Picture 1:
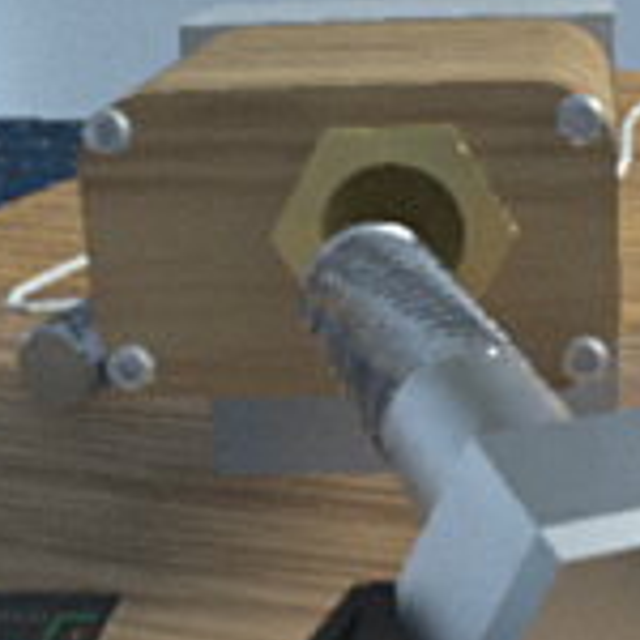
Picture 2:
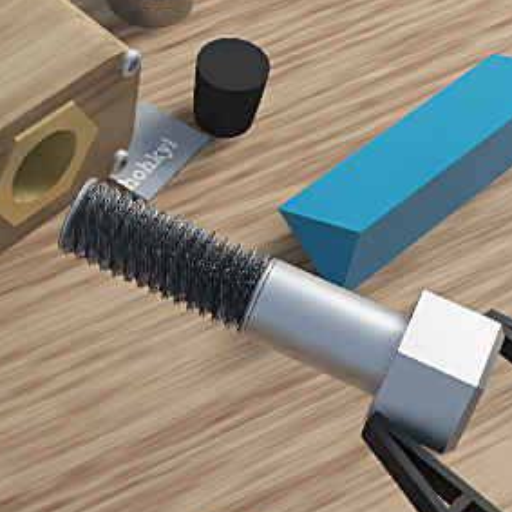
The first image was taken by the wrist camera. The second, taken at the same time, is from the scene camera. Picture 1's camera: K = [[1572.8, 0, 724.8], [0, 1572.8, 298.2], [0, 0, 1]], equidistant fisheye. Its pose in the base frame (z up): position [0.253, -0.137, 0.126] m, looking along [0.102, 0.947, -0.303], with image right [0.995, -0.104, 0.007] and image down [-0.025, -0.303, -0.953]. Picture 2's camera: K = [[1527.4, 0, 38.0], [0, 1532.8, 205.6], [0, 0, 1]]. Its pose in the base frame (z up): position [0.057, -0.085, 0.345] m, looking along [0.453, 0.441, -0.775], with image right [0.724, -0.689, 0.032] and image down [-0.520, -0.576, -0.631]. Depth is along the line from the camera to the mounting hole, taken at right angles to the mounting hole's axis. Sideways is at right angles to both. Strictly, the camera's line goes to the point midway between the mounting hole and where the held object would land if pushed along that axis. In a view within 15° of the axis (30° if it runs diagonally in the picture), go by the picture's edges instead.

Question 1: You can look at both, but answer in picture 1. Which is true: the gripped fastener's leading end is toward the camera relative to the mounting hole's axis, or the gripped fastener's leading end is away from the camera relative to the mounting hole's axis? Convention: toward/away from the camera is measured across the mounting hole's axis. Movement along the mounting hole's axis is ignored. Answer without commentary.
Away

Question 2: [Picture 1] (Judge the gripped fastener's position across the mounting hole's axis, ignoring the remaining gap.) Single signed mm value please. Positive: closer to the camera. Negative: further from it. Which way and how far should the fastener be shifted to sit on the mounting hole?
4.6

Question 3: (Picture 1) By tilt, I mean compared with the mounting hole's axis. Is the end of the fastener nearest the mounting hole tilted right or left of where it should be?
left

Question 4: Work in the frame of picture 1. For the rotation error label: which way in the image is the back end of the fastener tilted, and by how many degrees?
Right, 20°

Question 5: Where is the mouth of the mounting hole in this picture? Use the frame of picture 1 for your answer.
[392, 235]

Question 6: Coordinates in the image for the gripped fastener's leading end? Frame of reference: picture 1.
[368, 290]

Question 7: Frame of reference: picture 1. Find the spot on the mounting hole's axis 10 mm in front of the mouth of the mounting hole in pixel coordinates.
[384, 254]

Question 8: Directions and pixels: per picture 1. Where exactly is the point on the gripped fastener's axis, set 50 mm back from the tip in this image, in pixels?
[475, 440]

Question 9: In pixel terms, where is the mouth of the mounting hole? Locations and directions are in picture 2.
[44, 166]

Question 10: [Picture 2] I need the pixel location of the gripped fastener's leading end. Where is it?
[75, 213]

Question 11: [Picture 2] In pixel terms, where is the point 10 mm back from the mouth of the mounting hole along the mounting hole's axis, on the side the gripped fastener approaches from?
[73, 190]

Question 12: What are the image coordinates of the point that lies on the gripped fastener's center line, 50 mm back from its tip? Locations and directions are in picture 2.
[269, 301]

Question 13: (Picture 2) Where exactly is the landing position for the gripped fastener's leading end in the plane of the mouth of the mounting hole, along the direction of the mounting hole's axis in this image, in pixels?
[37, 181]

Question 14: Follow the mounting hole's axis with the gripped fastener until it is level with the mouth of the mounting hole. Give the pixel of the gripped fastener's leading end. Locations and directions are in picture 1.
[380, 263]
